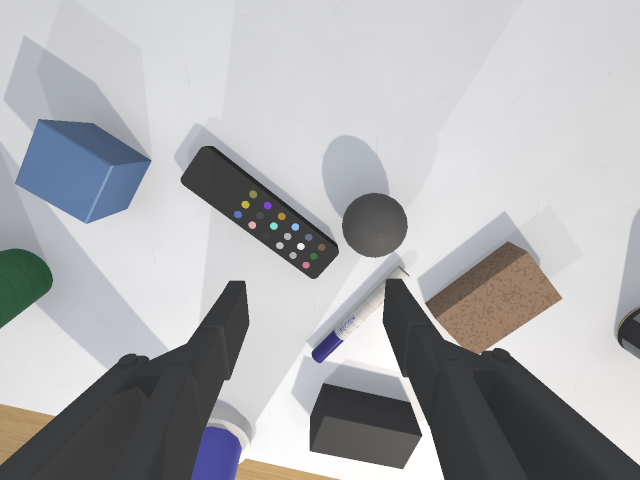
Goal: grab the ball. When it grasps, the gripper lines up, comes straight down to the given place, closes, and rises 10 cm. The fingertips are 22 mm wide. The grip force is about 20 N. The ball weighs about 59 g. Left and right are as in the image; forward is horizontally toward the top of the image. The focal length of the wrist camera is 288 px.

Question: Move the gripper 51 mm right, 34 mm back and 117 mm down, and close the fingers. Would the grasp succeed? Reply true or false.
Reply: false

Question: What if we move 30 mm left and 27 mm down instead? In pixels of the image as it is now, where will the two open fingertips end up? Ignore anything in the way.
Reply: (205, 278) and (321, 276)

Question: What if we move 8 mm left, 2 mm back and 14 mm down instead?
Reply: (239, 292) and (362, 290)

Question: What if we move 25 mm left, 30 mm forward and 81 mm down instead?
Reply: (233, 205) and (325, 204)
